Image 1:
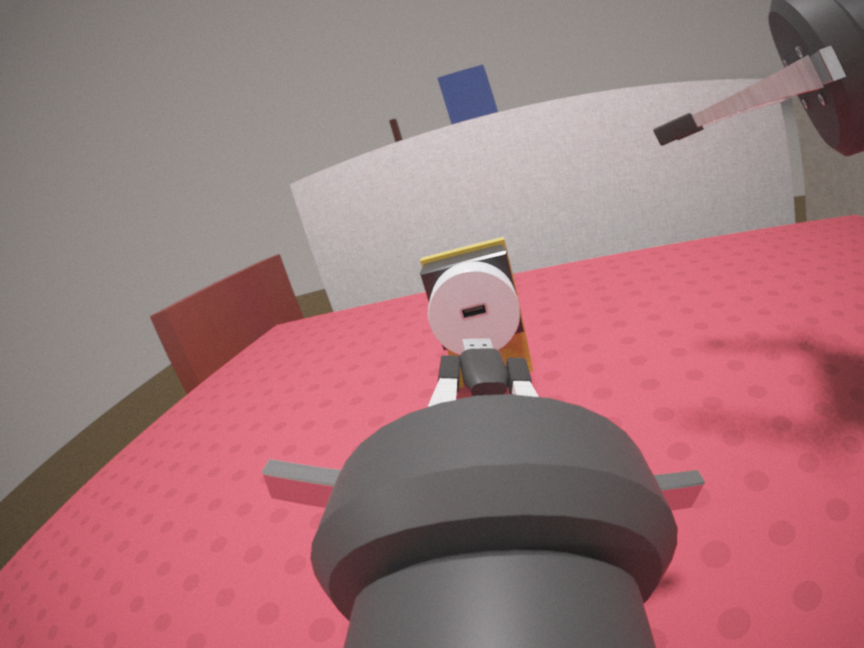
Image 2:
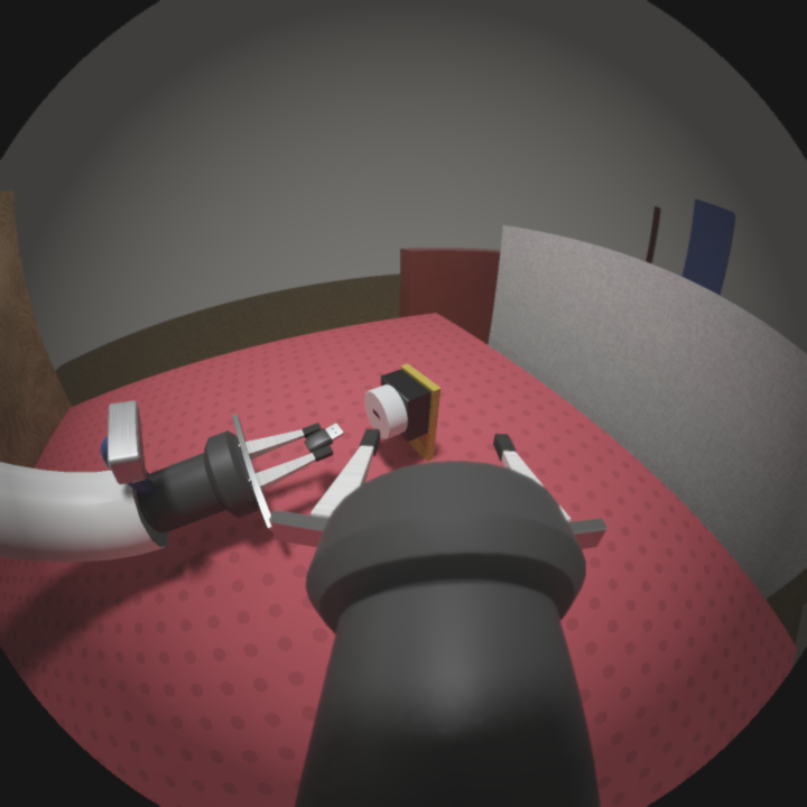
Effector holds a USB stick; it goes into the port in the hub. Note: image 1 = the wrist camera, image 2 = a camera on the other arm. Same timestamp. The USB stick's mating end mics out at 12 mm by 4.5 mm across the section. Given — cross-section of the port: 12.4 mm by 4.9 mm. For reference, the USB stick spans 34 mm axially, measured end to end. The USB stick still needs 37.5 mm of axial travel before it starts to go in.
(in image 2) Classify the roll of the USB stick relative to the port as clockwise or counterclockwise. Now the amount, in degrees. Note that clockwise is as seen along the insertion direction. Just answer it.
clockwise, 17°
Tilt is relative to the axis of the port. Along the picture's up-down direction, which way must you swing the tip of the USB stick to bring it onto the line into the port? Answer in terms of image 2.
Downward
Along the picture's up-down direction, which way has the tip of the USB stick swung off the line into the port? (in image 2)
Upward
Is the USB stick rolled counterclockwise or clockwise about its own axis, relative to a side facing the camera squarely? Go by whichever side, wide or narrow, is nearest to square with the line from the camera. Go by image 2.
counterclockwise
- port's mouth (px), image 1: (474, 311)
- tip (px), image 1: (476, 343)
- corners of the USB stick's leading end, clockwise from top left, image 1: (462, 338), (490, 338), (489, 347), (461, 347)
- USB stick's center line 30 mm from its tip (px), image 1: (487, 383)
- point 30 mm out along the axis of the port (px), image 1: (475, 334)
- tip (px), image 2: (340, 428)
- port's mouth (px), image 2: (376, 414)
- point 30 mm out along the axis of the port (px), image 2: (347, 425)
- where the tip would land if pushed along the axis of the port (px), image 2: (376, 414)
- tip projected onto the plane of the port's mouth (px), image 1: (474, 313)
